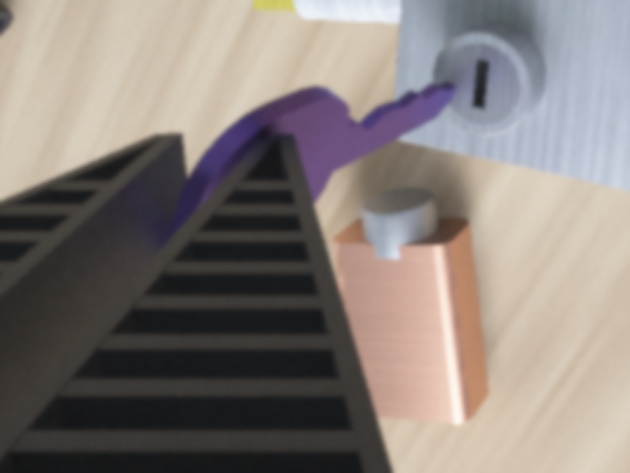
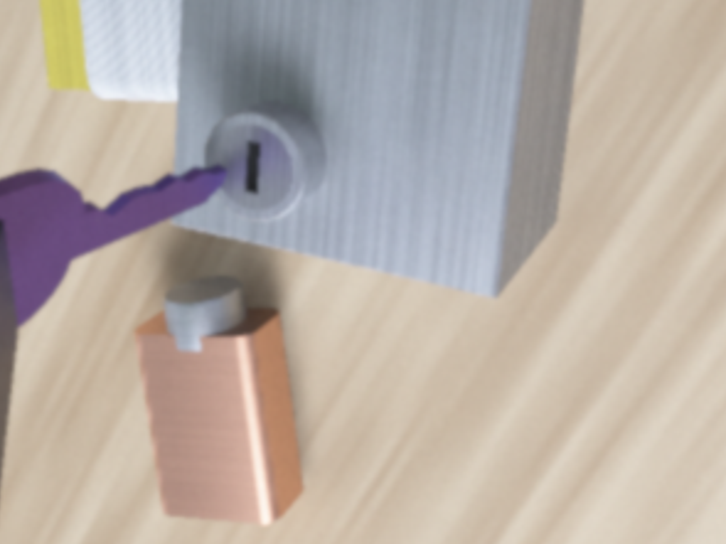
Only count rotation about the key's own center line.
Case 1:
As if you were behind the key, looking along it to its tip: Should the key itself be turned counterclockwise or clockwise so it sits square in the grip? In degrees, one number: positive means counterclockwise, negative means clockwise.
26

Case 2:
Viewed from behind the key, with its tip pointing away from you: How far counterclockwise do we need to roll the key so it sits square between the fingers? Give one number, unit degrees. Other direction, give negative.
26
